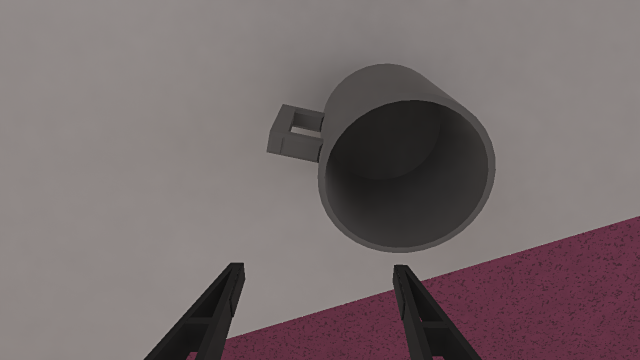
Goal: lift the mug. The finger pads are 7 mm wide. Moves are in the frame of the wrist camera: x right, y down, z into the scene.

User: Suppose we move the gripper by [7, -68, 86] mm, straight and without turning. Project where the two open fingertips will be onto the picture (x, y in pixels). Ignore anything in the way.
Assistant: [288, 108] and [374, 109]

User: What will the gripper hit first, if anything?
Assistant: The mug

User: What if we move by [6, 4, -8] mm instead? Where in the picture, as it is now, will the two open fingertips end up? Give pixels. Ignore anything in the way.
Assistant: [259, 291] and [418, 293]

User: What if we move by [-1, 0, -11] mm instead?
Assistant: [232, 279] and [395, 282]

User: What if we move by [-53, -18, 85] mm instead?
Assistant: [178, 200] and [264, 201]

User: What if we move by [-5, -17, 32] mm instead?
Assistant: [248, 208] and [365, 210]

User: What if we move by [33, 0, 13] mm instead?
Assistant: [345, 262] and [480, 264]

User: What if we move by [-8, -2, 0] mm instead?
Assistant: [219, 265] and [368, 267]

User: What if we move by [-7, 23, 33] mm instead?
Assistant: [244, 307] and [360, 309]
